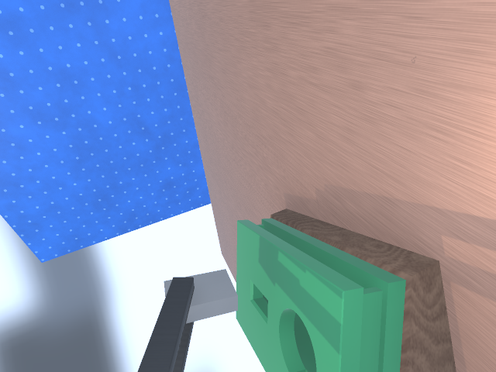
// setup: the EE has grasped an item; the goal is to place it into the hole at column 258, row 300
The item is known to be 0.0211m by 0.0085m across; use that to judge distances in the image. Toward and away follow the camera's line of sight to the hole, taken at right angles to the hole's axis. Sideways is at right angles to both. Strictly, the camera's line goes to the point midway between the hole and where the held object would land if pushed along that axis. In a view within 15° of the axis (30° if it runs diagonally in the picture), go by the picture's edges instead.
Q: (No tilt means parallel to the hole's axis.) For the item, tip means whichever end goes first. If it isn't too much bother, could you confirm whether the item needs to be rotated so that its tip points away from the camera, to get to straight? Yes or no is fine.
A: Yes
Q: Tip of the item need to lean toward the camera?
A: No
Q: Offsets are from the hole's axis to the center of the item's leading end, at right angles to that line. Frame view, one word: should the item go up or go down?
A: down
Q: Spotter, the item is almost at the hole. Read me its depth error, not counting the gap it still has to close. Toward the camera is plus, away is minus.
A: +15 mm
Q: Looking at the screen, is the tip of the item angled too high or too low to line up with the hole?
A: Too high
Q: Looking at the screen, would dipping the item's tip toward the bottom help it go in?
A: Yes
